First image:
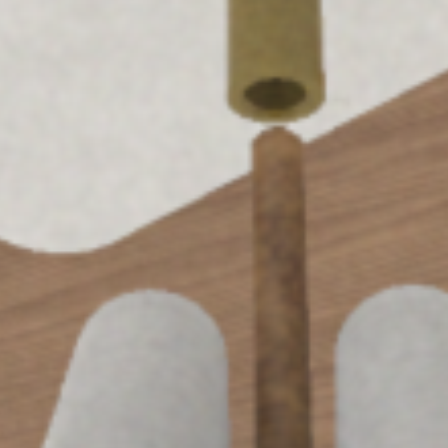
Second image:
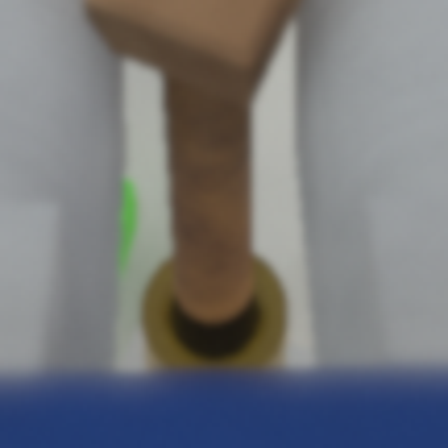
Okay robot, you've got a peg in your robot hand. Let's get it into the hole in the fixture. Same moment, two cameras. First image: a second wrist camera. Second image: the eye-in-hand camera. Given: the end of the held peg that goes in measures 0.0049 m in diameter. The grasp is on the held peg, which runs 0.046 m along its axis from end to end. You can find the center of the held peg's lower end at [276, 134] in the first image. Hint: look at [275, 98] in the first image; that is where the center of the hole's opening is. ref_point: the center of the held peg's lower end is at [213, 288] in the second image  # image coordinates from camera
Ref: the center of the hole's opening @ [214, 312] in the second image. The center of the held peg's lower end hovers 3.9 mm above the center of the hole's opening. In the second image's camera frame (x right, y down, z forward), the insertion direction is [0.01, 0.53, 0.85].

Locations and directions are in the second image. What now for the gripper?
It's lined up and straight, so push it straight in.
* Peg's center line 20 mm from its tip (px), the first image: [281, 332]
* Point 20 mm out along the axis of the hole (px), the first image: [279, 289]
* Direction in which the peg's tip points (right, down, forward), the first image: [-0.02, -0.87, 0.49]
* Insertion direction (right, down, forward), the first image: [-0.01, -0.86, 0.50]
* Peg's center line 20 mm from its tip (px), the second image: [209, 163]
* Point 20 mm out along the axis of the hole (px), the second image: [212, 199]
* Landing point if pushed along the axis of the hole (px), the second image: [213, 308]
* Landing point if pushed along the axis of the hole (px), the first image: [276, 99]
